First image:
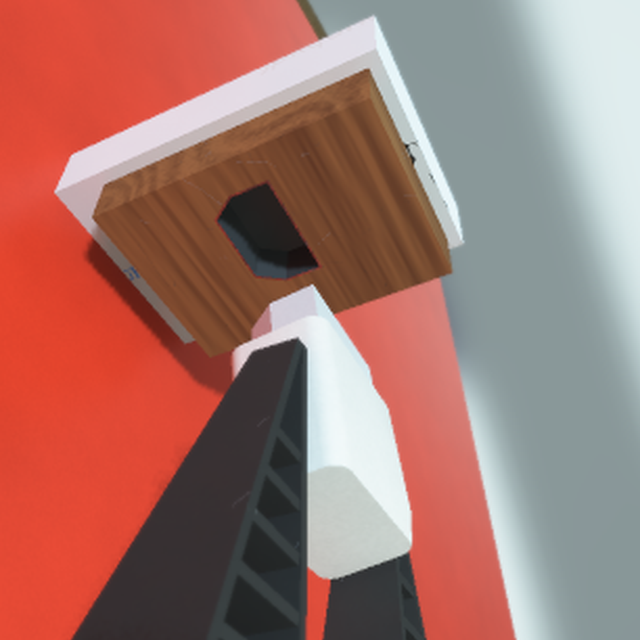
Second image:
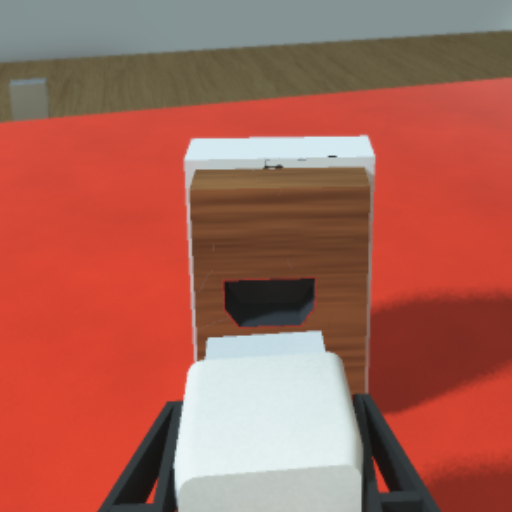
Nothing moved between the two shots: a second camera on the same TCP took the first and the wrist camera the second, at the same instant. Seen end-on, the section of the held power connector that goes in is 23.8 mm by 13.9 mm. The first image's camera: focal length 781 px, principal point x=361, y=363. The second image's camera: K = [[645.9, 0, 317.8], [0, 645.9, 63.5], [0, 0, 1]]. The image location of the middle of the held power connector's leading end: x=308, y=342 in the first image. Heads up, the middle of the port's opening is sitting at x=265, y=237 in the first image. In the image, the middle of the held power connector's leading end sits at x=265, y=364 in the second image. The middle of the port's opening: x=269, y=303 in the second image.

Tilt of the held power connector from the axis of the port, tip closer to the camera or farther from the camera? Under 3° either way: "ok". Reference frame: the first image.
ok

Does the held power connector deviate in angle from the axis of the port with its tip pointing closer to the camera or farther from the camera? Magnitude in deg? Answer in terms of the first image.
Farther, 1°
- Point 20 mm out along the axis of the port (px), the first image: x=258, y=297

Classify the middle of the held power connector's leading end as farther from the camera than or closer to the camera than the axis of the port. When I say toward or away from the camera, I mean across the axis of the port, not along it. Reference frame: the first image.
Closer

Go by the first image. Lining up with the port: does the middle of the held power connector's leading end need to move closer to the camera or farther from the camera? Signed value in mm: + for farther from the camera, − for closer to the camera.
6.5
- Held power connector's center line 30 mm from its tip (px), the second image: x=269, y=471
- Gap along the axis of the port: 38.5 mm

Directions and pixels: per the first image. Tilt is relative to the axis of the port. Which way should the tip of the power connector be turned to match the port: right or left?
Right

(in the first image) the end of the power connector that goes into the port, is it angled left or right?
left
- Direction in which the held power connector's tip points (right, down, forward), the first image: [-0.14, -0.71, 0.69]
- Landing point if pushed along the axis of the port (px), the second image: x=268, y=264
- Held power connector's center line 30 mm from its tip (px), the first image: x=326, y=475
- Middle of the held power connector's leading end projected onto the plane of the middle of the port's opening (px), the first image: x=313, y=218

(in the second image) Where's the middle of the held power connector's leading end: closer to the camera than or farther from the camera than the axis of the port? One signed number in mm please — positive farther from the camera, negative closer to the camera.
-12.0

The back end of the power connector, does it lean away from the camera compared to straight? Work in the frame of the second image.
No

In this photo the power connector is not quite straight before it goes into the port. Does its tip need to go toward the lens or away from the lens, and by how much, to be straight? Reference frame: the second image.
Toward the lens, 7°
